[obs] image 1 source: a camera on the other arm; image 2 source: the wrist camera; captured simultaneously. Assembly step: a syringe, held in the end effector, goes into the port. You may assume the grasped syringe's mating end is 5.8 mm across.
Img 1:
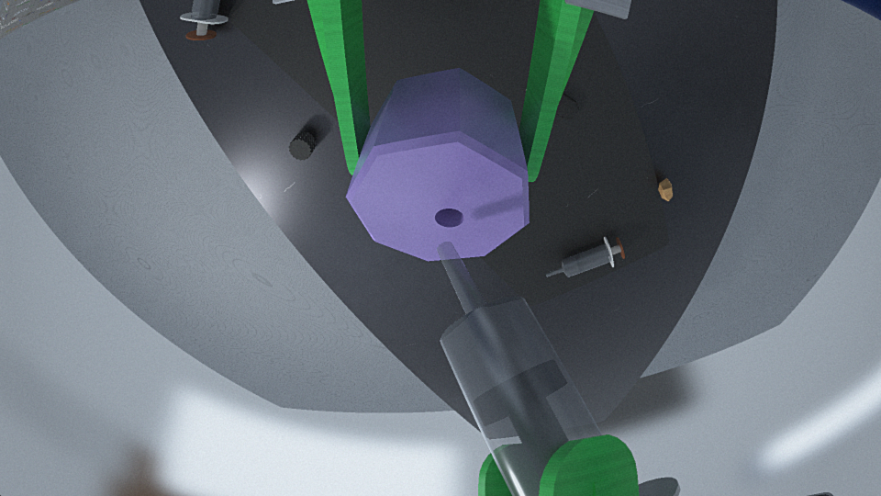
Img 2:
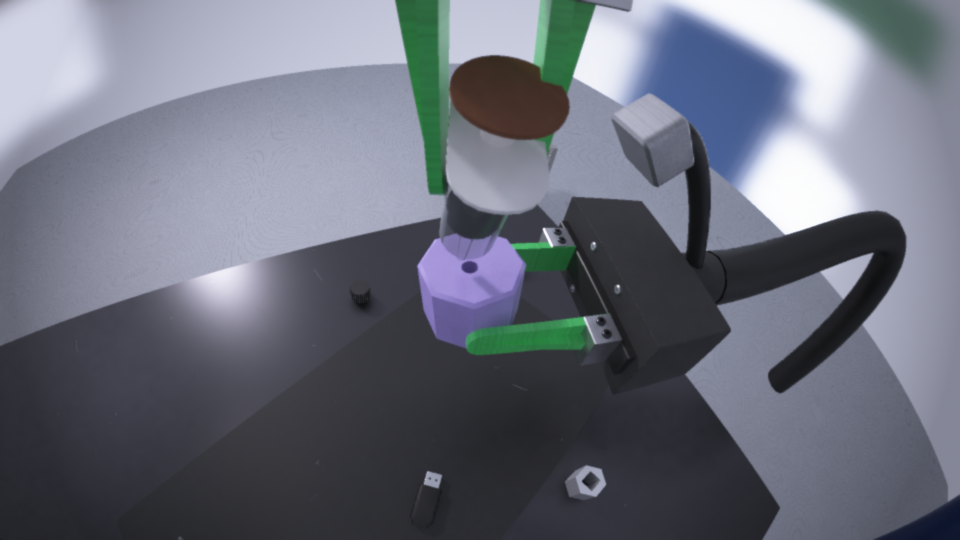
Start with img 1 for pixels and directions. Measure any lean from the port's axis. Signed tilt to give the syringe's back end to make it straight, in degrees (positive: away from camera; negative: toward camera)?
+3°

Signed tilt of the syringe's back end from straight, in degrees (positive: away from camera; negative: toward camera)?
-3°

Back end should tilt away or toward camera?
away

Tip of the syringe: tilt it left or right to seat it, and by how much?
Right by 24°

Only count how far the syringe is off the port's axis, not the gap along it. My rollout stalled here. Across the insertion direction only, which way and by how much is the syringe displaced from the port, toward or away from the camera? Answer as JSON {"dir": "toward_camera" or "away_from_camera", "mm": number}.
{"dir": "away_from_camera", "mm": 4}

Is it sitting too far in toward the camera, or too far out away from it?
Too far out away from it

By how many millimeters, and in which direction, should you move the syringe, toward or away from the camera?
4 mm toward the camera

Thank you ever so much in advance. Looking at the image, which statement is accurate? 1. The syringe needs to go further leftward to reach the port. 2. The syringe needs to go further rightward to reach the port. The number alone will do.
2

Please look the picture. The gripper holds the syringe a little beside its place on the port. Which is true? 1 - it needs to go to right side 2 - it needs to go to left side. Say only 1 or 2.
1
